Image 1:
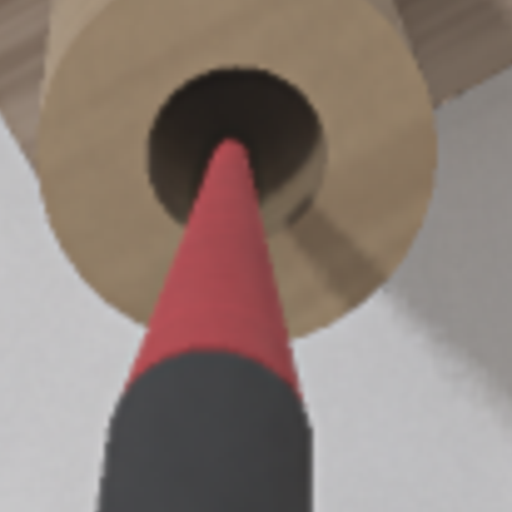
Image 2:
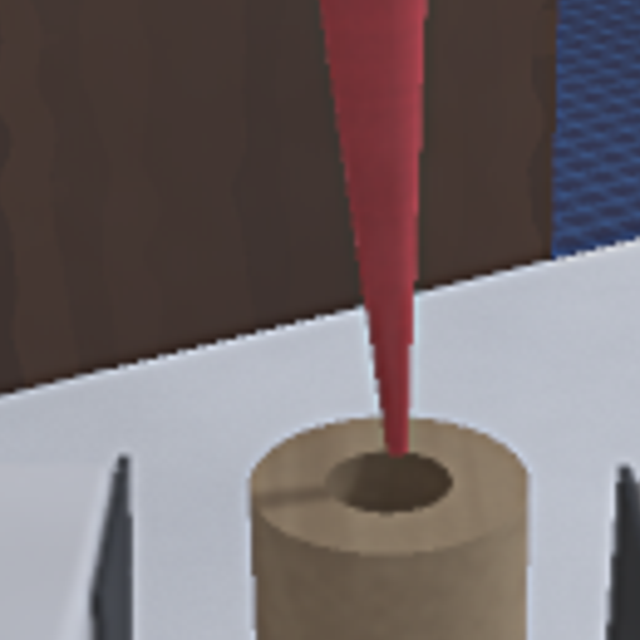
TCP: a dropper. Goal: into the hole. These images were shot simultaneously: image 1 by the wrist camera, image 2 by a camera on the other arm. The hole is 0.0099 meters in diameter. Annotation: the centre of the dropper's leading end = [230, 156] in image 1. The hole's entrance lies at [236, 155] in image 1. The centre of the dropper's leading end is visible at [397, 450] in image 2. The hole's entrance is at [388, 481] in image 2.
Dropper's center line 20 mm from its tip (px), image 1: [222, 277]
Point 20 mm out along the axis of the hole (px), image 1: [248, 246]
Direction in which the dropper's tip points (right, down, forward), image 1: [0.05, -0.39, 0.92]
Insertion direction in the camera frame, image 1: [0.00, -0.33, 0.95]
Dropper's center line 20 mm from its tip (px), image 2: [383, 204]
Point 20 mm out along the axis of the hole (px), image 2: [386, 245]
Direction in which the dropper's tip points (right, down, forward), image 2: [0.06, 0.91, 0.41]
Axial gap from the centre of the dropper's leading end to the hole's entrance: 3 mm
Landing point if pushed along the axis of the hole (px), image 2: [397, 480]
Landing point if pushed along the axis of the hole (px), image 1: [229, 145]
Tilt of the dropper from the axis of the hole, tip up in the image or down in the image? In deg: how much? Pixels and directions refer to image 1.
Up, 4 degrees
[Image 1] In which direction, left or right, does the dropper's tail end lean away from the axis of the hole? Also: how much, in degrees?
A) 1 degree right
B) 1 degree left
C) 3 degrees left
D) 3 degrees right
C
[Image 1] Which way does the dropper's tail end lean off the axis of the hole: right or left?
Left
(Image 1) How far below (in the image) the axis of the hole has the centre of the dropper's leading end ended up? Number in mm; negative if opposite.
-1
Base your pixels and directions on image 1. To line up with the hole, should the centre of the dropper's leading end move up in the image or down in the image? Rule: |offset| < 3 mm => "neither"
neither
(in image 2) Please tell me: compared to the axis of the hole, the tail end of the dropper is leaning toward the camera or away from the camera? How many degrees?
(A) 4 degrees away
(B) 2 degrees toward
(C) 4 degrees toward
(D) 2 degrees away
A
